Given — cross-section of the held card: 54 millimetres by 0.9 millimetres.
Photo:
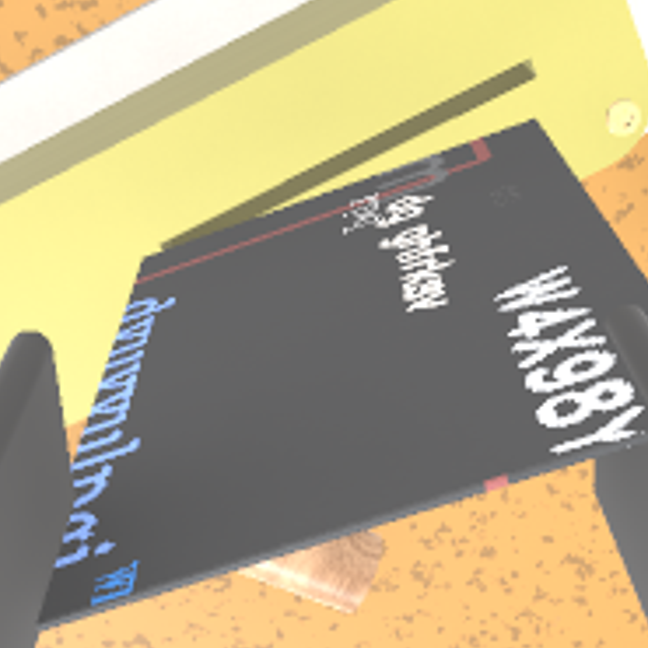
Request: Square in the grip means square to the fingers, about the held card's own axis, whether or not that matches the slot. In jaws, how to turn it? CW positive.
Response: +17°
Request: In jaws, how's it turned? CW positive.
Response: -17°
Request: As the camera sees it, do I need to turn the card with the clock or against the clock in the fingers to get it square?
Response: with
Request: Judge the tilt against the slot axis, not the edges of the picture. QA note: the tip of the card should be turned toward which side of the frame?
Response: Left
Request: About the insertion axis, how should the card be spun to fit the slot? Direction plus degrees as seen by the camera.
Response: CCW 6°
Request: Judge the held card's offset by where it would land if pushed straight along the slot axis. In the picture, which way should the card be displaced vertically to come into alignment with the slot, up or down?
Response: Up
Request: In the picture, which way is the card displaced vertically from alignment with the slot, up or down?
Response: Down
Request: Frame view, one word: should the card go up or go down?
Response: up
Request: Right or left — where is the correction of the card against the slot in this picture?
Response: Right
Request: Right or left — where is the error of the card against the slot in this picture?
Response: Left
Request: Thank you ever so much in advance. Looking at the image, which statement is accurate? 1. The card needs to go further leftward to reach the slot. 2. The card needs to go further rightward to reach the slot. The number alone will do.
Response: 2
